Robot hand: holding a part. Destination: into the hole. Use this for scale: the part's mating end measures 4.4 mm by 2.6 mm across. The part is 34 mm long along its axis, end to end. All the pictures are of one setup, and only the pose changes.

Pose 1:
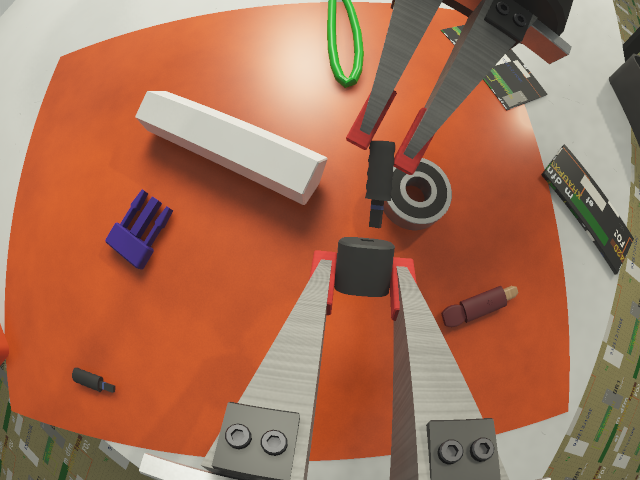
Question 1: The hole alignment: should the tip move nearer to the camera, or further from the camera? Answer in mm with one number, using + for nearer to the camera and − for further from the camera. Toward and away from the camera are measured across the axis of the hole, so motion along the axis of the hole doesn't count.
6.0

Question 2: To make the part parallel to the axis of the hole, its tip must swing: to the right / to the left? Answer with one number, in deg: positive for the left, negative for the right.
0
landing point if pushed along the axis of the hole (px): [373, 238]

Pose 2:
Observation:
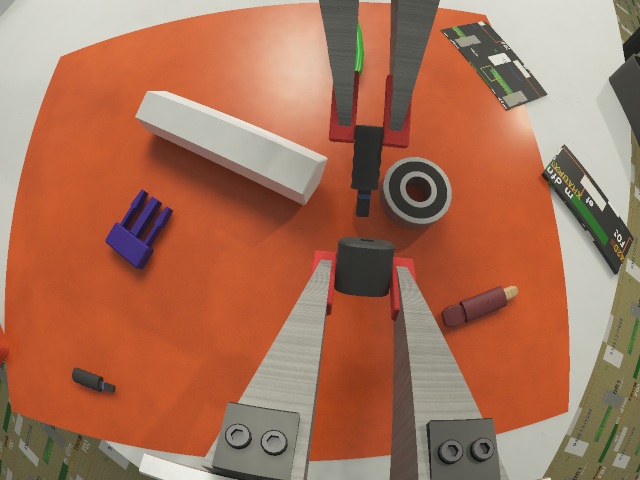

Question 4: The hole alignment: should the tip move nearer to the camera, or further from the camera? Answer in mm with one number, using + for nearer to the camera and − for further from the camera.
1.1

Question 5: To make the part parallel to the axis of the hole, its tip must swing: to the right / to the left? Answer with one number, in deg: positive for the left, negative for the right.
0
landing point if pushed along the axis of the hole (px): [359, 239]

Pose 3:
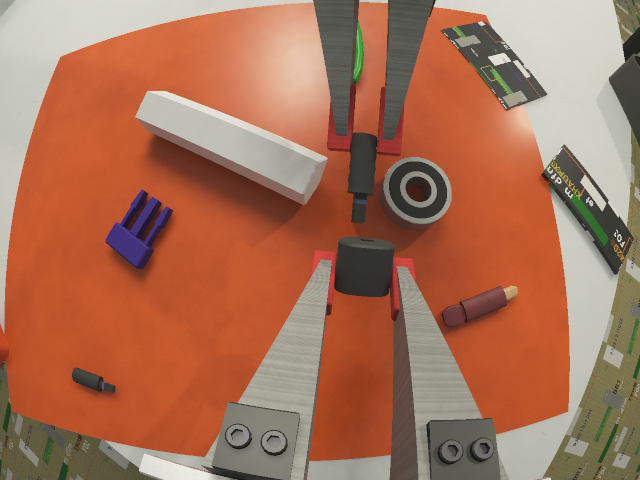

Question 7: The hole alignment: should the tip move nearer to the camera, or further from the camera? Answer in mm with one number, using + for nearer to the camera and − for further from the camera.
-1.5

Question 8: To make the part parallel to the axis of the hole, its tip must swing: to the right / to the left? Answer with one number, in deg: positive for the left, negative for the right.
0
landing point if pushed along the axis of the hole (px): [356, 240]
